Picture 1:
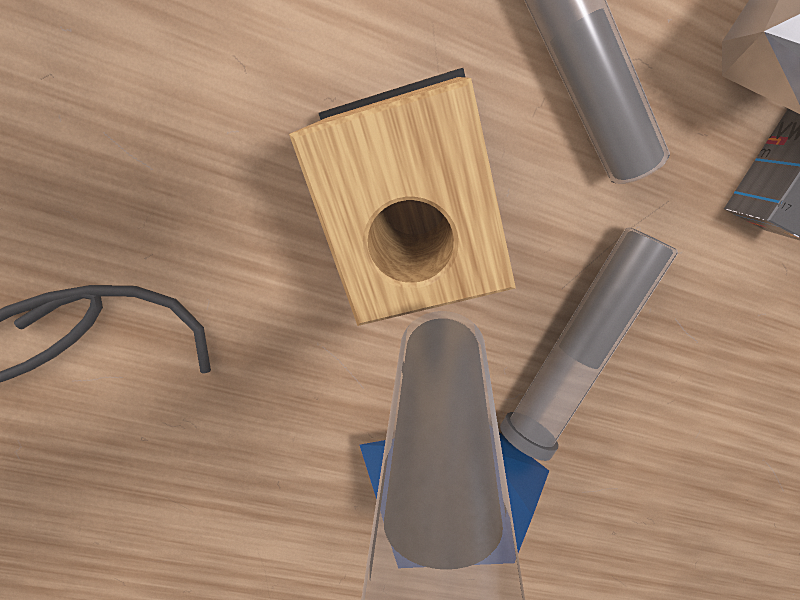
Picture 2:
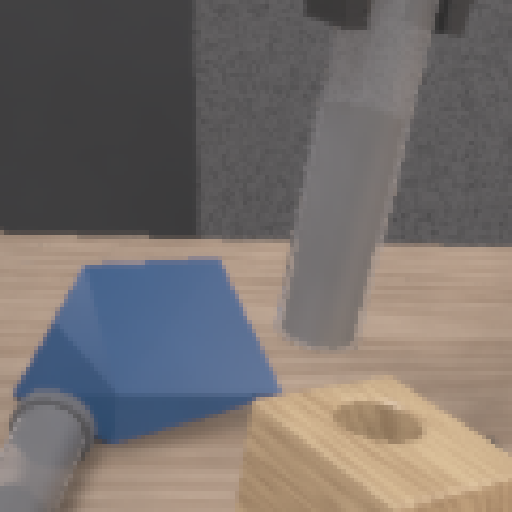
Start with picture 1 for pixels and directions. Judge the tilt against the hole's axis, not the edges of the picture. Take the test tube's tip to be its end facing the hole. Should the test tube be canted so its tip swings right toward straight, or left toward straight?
Left

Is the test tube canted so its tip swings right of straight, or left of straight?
Right

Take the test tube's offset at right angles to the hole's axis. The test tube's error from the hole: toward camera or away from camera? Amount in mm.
Away from camera, 23.8 mm.

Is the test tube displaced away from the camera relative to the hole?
Yes

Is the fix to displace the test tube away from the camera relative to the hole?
No

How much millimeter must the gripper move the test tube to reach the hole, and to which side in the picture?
8.0 mm to the left

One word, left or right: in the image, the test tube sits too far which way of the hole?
right
